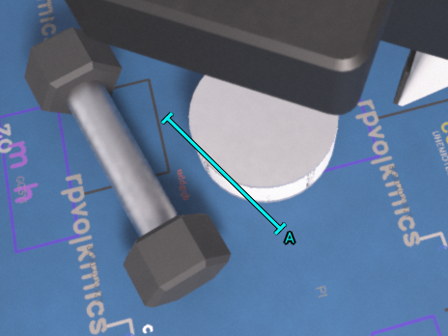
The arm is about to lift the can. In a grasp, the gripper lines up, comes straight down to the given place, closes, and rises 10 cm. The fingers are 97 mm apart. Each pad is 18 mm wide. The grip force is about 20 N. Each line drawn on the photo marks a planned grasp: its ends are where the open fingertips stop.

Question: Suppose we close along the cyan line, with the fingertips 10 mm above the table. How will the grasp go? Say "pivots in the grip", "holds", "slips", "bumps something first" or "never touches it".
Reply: slips
